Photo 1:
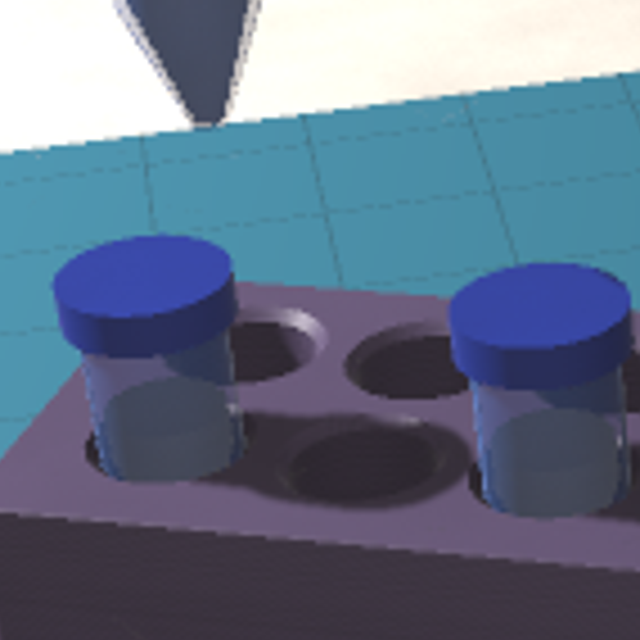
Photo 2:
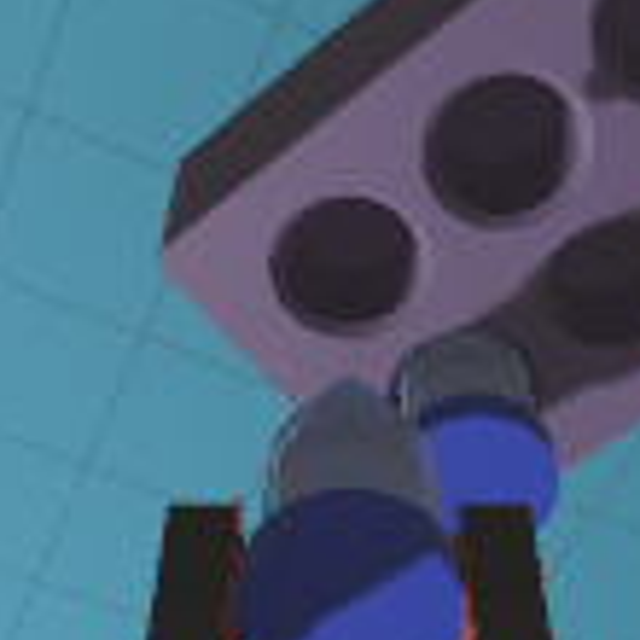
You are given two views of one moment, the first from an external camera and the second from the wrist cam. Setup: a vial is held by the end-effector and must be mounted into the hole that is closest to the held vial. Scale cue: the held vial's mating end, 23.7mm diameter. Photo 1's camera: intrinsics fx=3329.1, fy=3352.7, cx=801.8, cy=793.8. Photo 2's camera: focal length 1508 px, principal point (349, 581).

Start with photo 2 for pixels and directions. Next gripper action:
It's lined up and straight, so guide it straight in.
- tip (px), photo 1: (209, 123)
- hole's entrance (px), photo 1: (244, 345)
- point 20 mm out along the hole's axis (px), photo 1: (228, 238)
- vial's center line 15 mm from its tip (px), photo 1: (195, 37)
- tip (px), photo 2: (349, 390)
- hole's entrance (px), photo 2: (350, 267)
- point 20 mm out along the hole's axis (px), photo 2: (350, 324)
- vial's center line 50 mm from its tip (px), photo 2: (349, 599)
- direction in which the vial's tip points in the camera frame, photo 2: [0.00, -0.62, 0.78]
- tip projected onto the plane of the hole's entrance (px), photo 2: (349, 267)
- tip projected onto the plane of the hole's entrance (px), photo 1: (244, 344)
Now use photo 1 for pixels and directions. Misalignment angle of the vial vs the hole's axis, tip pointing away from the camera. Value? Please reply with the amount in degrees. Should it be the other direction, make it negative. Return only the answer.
0.0
